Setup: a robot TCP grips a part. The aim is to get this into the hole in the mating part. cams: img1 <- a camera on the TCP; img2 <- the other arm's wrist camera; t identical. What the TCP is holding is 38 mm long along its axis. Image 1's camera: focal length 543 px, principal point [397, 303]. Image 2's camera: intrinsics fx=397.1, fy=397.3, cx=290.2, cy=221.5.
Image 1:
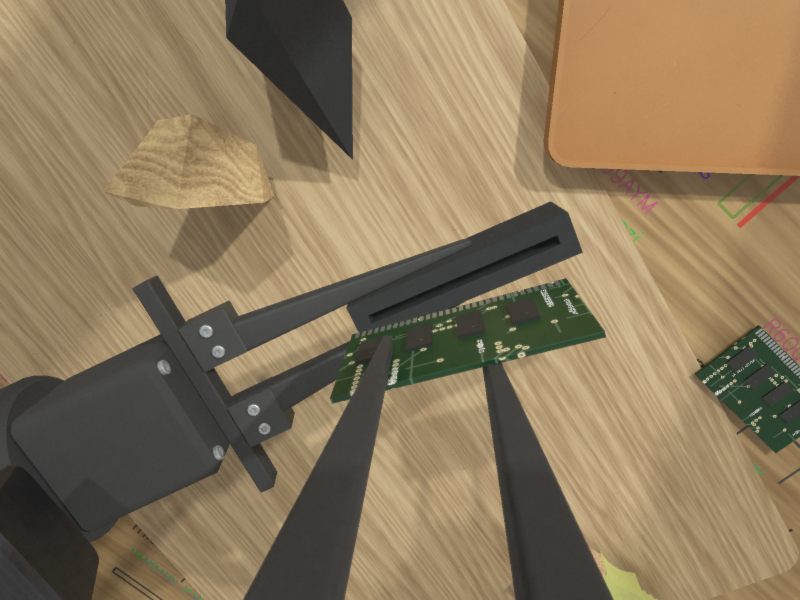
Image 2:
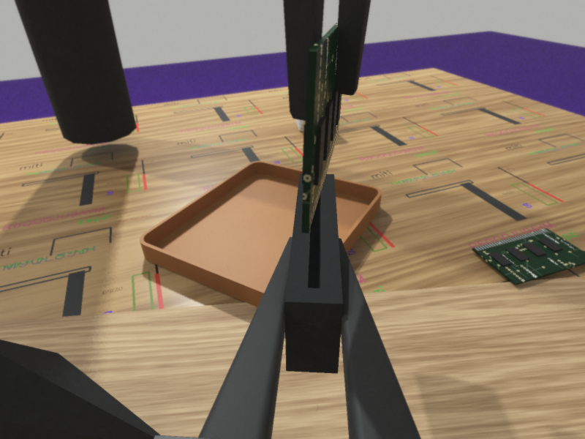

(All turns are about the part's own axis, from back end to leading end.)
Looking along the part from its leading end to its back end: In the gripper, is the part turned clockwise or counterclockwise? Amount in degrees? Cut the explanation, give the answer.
clockwise, 17.2°

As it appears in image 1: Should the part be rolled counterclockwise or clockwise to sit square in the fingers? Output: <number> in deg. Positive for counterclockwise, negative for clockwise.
-17.2

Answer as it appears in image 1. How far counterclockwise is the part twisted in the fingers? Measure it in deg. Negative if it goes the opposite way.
17.2

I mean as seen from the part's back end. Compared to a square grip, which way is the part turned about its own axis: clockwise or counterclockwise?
counterclockwise

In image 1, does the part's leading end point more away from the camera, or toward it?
away
